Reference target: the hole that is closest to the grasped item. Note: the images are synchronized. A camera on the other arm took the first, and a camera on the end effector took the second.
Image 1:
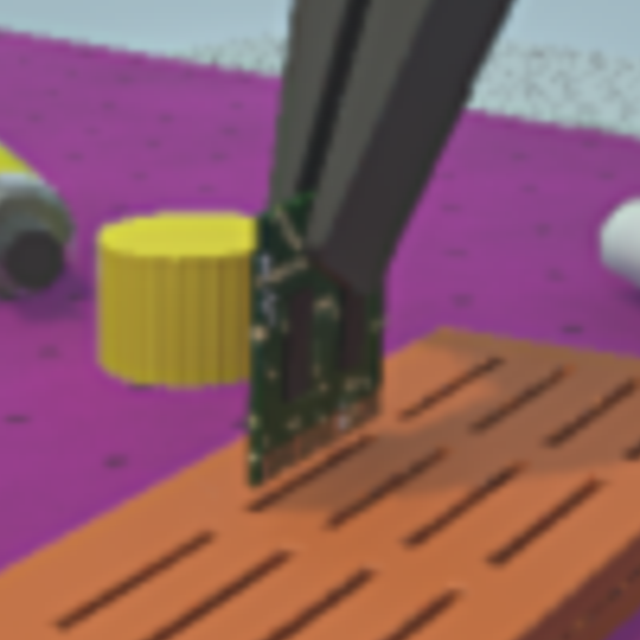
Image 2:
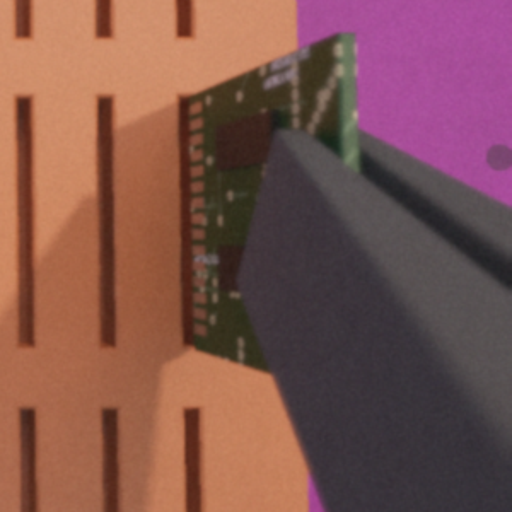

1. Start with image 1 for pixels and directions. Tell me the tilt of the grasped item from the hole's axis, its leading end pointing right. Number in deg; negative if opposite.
-0.1

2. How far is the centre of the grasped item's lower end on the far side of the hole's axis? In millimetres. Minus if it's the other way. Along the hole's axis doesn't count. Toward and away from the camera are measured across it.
0.2

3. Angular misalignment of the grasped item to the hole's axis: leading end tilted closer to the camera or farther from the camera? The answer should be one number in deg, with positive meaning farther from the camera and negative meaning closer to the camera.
0.0

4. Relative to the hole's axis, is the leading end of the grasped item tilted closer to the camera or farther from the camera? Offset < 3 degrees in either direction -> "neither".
neither
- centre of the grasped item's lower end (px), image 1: x=316, y=450
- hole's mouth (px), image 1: x=315, y=469
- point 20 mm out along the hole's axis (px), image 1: x=320, y=320
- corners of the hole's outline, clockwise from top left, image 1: x=242, y=508, x=368, y=432, x=381, y=434, x=256, y=511
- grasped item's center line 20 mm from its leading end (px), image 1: x=322, y=299
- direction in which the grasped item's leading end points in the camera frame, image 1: [0.04, 0.89, 0.46]
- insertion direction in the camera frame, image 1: [0.04, 0.89, 0.45]
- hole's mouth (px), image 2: x=189, y=221
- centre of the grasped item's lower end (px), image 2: x=197, y=222
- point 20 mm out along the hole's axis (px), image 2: x=262, y=217
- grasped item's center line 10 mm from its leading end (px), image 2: x=232, y=220
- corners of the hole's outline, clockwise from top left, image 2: x=179, y=96, x=194, y=96, x=199, y=348, x=183, y=348
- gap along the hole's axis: 2.6 mm
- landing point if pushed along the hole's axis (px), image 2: x=189, y=222
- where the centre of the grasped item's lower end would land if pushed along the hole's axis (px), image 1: x=315, y=469
